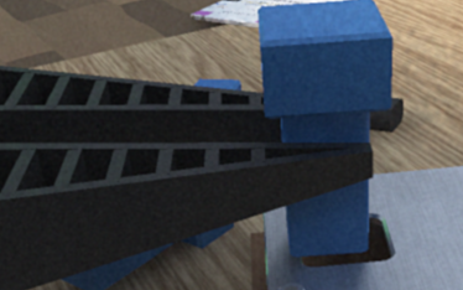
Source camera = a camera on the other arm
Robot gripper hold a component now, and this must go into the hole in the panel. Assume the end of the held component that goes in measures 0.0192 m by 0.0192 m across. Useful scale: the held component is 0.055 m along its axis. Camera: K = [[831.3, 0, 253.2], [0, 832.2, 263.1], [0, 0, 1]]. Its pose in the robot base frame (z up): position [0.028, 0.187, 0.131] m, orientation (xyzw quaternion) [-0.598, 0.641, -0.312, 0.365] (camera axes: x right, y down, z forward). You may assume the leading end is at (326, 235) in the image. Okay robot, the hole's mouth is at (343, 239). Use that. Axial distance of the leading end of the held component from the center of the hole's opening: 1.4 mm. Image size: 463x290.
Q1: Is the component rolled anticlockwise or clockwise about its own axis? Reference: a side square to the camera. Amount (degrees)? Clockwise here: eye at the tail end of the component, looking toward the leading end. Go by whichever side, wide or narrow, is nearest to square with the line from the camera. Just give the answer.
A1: Anticlockwise, 5°

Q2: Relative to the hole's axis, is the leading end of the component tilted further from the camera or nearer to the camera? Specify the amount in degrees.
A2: 0°

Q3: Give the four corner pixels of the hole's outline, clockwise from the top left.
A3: (297, 221), (380, 213), (394, 258), (303, 266)

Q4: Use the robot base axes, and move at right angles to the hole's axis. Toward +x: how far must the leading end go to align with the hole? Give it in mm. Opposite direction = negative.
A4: -0.1

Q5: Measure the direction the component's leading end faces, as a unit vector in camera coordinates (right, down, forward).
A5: [0.07, 0.84, 0.54]

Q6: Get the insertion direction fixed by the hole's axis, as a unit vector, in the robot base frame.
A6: [0.00, 0.00, -1.00]

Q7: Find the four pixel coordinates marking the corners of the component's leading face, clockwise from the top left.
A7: (288, 220), (357, 215), (367, 252), (292, 257)

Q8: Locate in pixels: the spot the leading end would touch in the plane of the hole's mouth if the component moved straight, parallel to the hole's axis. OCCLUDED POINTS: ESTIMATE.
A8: (326, 240)

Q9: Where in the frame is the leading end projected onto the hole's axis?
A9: (343, 234)

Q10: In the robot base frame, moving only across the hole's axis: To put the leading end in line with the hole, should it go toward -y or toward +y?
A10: -y

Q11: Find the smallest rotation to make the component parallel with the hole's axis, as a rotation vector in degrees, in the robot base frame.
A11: [-2, 0, 0]

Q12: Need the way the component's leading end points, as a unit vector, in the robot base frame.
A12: [0.00, 0.03, -1.00]

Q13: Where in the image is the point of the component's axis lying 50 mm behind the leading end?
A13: (321, 39)

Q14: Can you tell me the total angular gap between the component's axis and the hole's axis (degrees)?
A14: 2°
